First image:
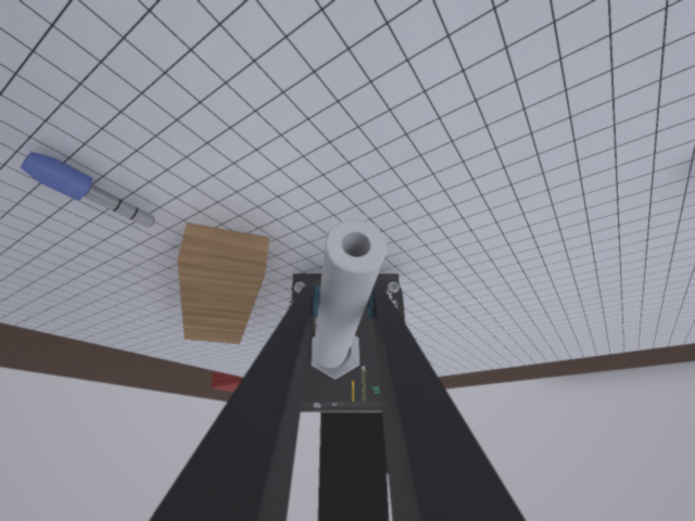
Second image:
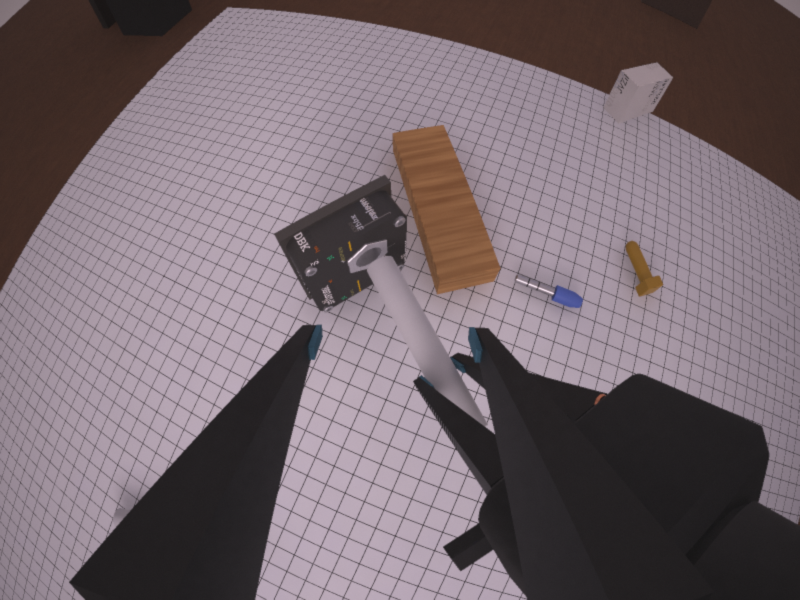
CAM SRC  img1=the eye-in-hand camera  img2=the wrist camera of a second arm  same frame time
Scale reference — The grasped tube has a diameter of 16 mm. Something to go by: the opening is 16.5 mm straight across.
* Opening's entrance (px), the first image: (335, 350)
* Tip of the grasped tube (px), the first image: (330, 351)
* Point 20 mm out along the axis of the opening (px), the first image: (334, 339)
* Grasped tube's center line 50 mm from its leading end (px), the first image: (339, 316)
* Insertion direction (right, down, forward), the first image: [-0.02, 0.49, 0.87]
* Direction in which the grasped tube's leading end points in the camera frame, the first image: [-0.10, 0.48, 0.87]
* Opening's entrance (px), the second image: (368, 257)
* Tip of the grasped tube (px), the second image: (380, 264)
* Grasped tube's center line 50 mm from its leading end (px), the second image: (423, 343)
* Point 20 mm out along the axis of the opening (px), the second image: (387, 284)
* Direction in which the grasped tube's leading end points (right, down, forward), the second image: [-0.46, -0.82, 0.33]
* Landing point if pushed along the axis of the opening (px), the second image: (371, 252)
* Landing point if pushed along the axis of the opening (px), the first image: (331, 356)

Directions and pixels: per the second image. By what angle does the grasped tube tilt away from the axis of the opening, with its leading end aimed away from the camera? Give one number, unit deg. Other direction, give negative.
1

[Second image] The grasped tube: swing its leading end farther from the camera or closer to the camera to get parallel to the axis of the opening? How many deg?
Closer, 1°

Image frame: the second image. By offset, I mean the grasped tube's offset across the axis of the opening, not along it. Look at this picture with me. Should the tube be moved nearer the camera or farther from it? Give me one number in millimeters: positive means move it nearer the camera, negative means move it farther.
-2.3 mm

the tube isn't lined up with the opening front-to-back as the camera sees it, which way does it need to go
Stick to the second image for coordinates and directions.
back, away from the camera

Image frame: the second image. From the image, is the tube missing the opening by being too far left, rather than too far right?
No
